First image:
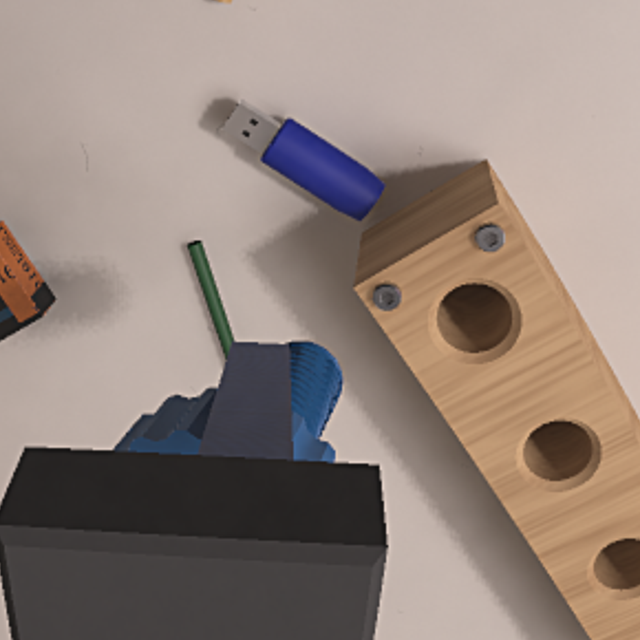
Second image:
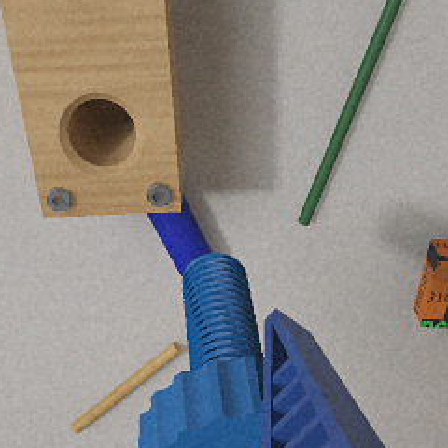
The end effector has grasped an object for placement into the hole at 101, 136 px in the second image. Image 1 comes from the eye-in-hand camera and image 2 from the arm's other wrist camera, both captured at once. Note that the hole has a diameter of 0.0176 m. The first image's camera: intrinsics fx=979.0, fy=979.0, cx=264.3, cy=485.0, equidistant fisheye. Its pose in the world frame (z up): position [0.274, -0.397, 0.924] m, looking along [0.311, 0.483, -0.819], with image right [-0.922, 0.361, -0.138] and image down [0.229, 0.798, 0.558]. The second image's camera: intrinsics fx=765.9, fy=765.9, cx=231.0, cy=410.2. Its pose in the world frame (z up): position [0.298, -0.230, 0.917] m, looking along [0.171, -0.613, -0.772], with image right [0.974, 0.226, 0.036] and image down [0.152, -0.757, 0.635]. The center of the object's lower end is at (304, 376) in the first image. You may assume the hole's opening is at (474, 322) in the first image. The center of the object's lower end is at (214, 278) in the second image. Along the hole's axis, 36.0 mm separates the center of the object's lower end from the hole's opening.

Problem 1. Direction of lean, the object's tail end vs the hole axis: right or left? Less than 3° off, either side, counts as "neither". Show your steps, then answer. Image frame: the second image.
Tip at (214, 278)
50 mm back along its center line: (237, 434)
If it were straight, that would be at (219, 411)
The difference has a component of 22.4 px right
At about 5.19 px/mm, that's 22.4 / 5.19 = 4.3 mm
Its tail end leans asin(4.3 / 50) = 5° that way, so its tip points left
=> Right
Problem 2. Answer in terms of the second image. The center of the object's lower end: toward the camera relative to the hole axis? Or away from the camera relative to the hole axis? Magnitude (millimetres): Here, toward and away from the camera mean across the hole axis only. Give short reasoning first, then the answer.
The second image: tip at (214, 278), hole at (101, 136)
The first image: tip at (304, 376), hole at (474, 322)
Let g be the gap along the axis, d the offset away from the second image's camera, and s the offset to the right in the second image
s ≈ 30.8 mm
In the second image it looks 22.5 mm out along the axis: 0.36 g + 0.91 d - 0.19 s = 22.5
In the first image it looks 6.5 mm out along the axis: 0.42 g - 0.88 d + 0.22 s = 6.5
Solving: g = 35.3 mm, d = 17.2 mm
=> Away, 17.2 mm
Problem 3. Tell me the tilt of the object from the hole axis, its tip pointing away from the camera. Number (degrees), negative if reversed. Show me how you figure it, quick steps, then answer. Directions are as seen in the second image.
Tip at (214, 278)
50 mm back along its center line: (237, 434)
If it were straight, that would be at (219, 411)
The difference has a component of 22.2 px away from the camera
At about 4.03 px/mm, that's 22.2 / 4.03 = 5.5 mm
Its tail end leans asin(5.5 / 50) = 6° that way, so its tip points toward the camera
=> -6
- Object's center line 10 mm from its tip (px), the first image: (292, 397)
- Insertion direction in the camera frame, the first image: [0.14, -0.56, 0.82]
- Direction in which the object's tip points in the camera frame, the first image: [0.26, -0.49, 0.83]
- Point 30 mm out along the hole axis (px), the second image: (88, 183)
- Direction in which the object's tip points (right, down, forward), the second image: [-0.11, -0.72, 0.68]
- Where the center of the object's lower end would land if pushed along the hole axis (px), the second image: (211, 213)
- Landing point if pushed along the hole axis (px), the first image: (320, 303)
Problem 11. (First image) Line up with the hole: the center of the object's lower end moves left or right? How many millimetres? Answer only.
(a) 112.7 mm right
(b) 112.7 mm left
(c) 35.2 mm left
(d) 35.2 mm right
d
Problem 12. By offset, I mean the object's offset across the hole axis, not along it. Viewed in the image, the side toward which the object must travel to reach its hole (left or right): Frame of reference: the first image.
Right
